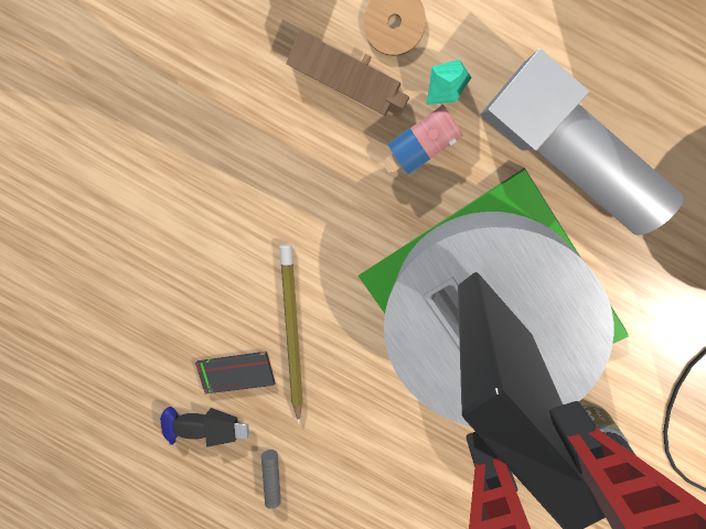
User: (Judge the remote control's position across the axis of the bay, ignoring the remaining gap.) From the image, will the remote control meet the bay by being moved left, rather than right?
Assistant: Yes
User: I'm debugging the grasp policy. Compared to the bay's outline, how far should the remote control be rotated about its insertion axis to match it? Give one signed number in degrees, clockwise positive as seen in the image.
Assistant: 8°
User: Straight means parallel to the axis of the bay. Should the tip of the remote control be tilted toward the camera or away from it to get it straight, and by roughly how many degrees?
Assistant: Toward the camera, 3°
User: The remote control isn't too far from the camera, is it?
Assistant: No, it isn't.
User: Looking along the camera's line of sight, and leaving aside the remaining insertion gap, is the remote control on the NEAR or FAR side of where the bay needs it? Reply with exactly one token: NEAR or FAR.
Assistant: NEAR
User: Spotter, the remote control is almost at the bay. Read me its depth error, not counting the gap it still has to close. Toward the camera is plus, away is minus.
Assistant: +11.3 mm
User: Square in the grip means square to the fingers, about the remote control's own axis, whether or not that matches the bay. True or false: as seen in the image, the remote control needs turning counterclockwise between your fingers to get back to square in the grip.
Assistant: False
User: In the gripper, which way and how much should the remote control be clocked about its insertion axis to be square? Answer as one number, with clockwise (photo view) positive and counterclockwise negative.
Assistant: 21°
